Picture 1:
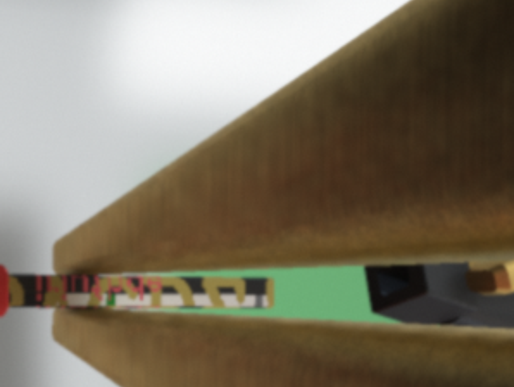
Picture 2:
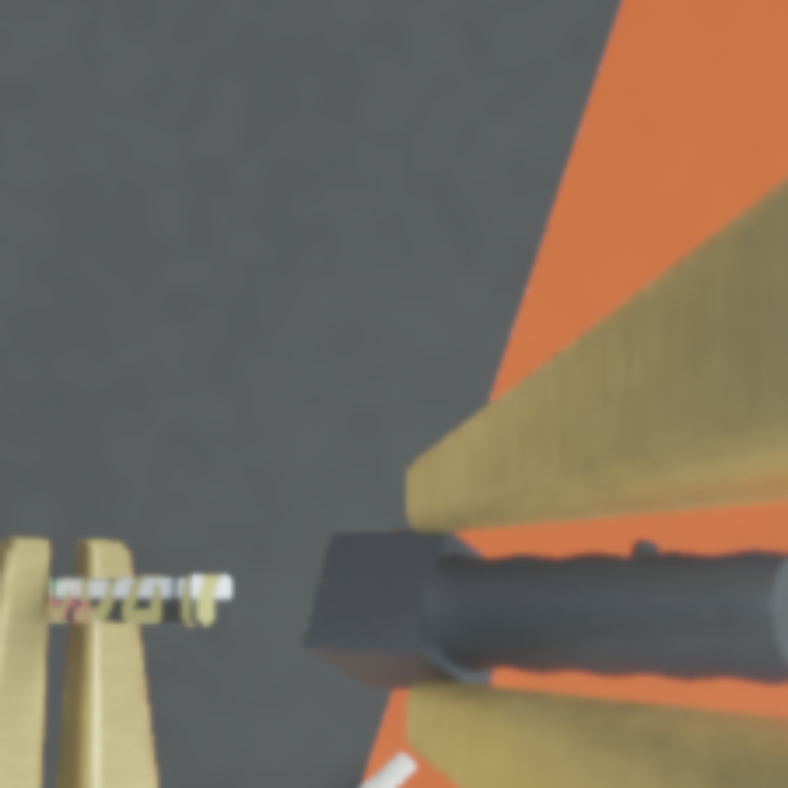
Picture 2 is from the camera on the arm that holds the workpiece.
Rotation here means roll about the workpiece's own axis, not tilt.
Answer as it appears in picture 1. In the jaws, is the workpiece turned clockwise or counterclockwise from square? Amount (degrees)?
22° counterclockwise
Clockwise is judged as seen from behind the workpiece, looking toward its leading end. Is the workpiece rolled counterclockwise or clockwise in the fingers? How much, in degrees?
22° clockwise
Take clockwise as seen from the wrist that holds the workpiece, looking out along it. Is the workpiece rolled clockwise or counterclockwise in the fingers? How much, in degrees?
22° clockwise
